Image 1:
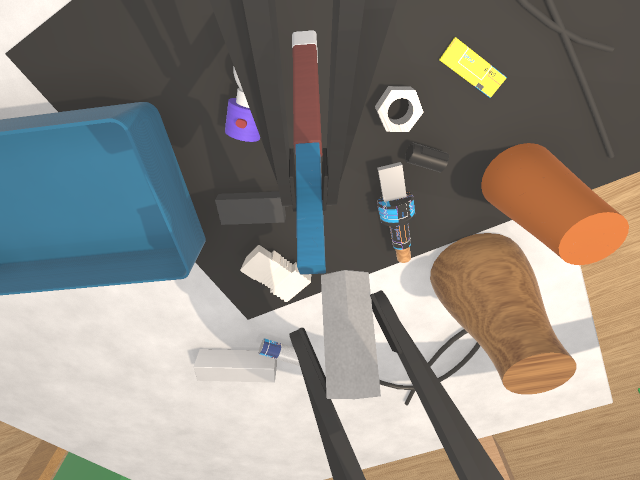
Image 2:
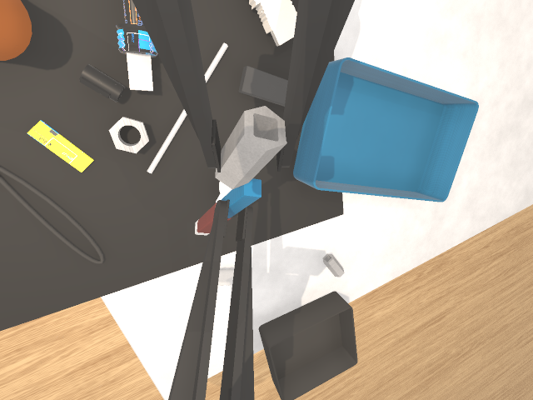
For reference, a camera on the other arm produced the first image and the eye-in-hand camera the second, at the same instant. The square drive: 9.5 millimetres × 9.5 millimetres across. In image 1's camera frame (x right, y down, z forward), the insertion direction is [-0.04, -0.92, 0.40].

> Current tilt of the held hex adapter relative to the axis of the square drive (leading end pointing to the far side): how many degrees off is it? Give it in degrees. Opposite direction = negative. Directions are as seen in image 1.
-3.3
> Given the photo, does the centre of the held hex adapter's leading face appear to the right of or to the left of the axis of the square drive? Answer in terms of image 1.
Right
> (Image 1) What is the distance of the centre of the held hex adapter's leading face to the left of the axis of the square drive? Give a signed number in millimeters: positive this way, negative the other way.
-11
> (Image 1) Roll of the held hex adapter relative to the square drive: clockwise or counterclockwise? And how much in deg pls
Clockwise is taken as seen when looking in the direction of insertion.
Clockwise, 0.3°
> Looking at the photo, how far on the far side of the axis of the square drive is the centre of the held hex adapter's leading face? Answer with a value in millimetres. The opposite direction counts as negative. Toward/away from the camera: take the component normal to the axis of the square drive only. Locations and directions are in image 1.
+6
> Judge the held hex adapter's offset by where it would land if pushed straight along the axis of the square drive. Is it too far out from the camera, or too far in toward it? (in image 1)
Too far out from the camera, 6 mm.
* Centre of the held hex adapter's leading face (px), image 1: (344, 276)
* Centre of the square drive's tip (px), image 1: (311, 269)
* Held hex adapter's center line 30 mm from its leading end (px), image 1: (350, 364)
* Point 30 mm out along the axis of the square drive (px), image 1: (314, 360)
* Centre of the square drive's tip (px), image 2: (252, 187)
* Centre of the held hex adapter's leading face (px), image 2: (232, 171)
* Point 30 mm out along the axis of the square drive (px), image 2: (280, 165)
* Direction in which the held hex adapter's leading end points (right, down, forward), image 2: [-0.42, 0.32, 0.85]
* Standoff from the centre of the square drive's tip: 1 mm
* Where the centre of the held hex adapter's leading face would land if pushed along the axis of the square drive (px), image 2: (231, 172)
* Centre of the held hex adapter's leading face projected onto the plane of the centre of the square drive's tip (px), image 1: (344, 273)
